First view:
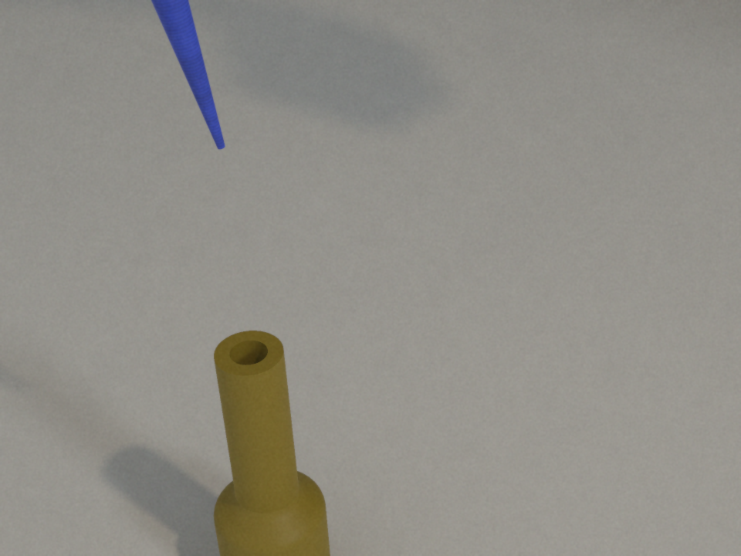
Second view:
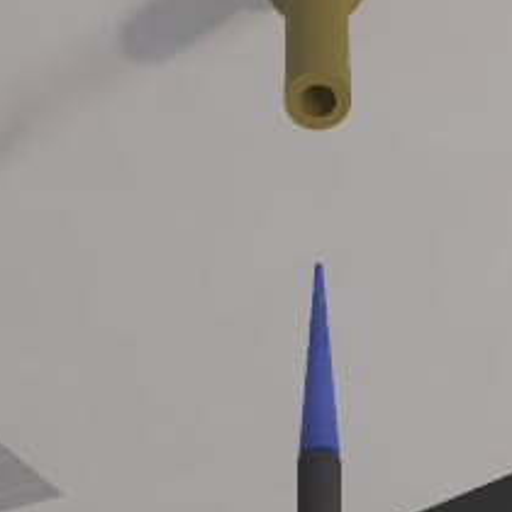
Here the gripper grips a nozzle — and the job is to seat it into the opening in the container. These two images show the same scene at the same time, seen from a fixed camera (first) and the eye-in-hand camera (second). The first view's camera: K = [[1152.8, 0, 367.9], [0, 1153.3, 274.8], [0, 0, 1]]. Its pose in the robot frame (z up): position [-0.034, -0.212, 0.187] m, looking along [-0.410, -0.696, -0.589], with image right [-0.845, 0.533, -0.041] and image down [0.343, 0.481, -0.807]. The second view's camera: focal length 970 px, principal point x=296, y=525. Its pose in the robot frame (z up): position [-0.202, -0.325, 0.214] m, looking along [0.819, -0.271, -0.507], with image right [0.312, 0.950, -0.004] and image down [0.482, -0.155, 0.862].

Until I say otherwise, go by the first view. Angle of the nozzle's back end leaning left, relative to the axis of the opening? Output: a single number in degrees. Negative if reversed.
10

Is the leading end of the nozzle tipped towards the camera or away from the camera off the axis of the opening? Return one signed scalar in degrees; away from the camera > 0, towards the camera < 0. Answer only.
1

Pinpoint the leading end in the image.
x=221, y=147

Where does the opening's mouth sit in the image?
x=248, y=352

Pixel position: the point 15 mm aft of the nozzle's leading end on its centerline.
x=191, y=61

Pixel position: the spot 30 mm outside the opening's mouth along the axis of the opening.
x=229, y=207

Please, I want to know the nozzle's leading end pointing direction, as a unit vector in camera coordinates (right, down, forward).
[0.21, 0.76, 0.61]

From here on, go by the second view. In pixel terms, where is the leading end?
x=318, y=265

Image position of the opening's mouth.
x=317, y=101

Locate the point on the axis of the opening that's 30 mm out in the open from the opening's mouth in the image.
x=319, y=217

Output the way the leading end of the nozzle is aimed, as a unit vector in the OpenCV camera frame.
[0.01, -0.94, 0.35]

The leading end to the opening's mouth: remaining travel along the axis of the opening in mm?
40.9 mm

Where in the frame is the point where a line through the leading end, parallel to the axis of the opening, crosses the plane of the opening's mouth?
x=317, y=101

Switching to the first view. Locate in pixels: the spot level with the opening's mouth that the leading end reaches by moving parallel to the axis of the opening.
x=248, y=352

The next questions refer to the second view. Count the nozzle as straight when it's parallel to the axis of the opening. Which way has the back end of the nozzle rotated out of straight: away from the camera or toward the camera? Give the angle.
Away from the camera, 10°

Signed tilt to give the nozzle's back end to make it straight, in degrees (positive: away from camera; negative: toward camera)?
-10°
